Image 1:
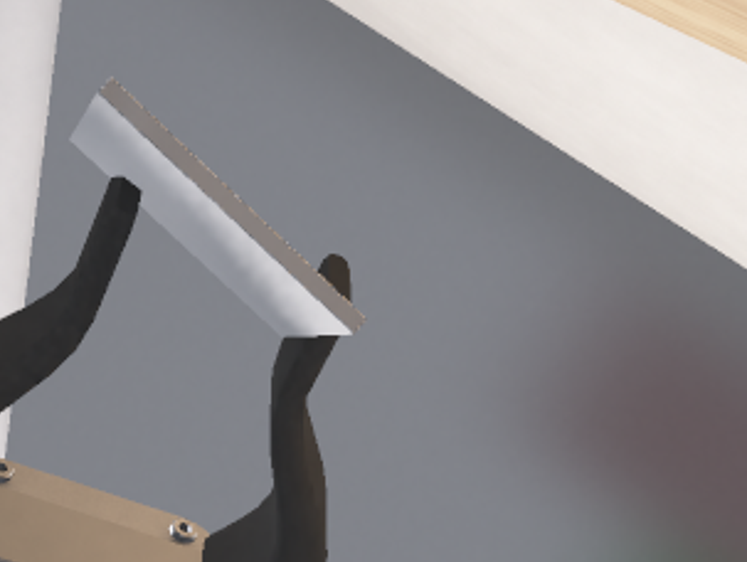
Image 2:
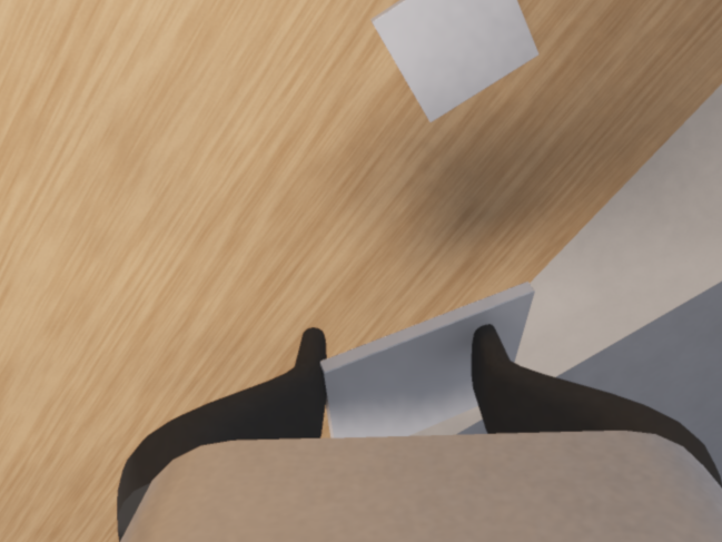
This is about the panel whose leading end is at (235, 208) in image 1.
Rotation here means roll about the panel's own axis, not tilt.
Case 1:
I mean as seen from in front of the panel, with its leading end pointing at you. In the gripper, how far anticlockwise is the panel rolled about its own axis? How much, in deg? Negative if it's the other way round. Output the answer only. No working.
-22.6

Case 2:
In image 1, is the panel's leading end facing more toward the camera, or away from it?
toward

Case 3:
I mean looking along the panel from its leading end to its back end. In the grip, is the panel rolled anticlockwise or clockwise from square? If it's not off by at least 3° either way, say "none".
clockwise
